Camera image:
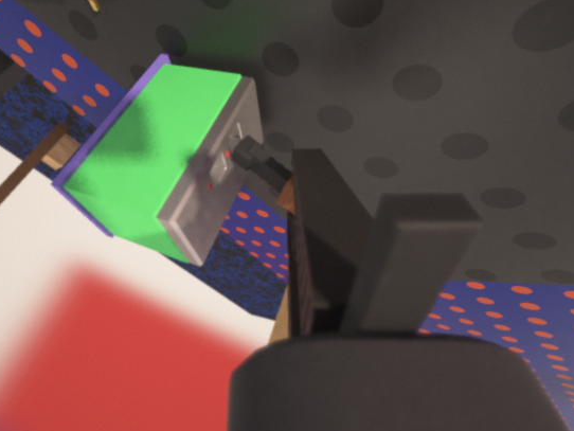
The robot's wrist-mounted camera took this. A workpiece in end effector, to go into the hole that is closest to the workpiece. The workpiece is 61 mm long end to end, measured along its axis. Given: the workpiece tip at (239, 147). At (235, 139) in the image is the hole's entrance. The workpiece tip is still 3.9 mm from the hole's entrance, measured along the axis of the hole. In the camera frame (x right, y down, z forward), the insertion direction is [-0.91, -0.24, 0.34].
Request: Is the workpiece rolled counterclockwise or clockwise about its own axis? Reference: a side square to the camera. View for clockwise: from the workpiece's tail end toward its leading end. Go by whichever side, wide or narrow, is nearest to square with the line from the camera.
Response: clockwise
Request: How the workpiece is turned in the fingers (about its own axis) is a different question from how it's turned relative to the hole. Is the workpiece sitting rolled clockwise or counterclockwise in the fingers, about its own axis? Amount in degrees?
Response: counterclockwise, 14 degrees
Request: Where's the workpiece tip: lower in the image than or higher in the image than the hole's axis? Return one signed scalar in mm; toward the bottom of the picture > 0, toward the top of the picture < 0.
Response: 3.1
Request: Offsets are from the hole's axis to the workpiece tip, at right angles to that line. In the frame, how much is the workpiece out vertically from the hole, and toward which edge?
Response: 3.1 mm, toward the bottom edge
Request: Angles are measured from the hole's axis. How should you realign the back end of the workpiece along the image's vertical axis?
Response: Tilt it up
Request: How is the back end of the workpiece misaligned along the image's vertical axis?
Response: Tilted down
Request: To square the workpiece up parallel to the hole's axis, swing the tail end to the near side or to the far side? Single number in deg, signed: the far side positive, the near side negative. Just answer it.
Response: -3
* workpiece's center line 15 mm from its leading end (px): (266, 167)
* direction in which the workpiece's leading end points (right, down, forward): [-0.76, -0.61, 0.22]
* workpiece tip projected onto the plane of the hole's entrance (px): (231, 145)
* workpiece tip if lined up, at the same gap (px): (243, 140)
